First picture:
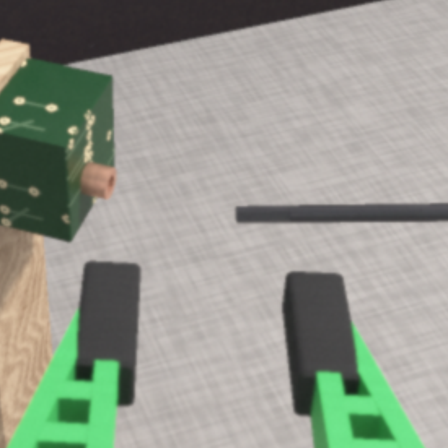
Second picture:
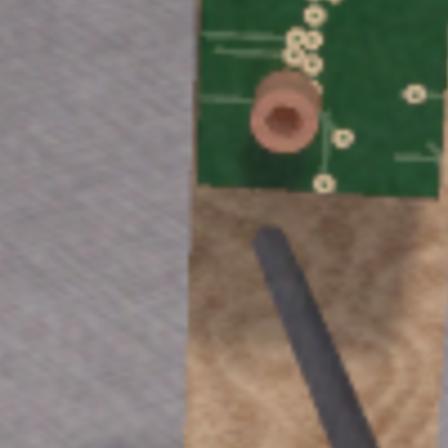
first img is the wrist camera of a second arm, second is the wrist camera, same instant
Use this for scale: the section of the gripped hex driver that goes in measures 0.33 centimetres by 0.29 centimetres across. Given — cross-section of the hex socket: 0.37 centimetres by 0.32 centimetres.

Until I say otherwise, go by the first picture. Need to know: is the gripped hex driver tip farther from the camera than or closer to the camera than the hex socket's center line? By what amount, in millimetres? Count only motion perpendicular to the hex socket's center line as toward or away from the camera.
0.4 mm farther
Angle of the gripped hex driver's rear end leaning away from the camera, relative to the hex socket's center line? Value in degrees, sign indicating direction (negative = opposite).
0.7
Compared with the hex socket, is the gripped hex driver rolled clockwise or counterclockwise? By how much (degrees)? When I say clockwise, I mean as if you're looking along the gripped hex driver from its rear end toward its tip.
Hard to tell from this view: probably between 17.0° clockwise and 14.0° counterclockwise. I'd look again from closer, or from another side.
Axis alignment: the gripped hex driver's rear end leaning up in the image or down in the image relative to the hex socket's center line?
up
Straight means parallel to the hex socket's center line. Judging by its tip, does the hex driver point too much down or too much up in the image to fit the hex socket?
down
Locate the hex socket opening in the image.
(110, 183)
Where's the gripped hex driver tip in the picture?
(236, 214)
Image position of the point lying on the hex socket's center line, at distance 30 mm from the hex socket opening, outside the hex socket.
(264, 219)
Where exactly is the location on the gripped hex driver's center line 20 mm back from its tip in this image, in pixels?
(346, 213)
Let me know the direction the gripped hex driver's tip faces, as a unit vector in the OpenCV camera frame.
[-0.97, 0.04, 0.26]
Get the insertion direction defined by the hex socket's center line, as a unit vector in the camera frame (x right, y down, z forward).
[-0.93, -0.20, 0.29]
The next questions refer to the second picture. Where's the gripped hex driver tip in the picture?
(269, 241)
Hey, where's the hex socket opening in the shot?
(284, 122)
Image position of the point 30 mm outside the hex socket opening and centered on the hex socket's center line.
(264, 263)
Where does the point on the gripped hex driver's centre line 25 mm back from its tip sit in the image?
(306, 330)
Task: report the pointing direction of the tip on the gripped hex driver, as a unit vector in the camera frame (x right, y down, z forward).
[-0.13, -0.34, 0.93]
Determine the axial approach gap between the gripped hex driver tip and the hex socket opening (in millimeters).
24.7
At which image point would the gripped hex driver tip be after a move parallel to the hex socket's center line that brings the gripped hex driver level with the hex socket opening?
(285, 126)
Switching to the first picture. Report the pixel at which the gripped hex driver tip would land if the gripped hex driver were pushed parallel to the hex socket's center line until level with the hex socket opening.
(111, 185)
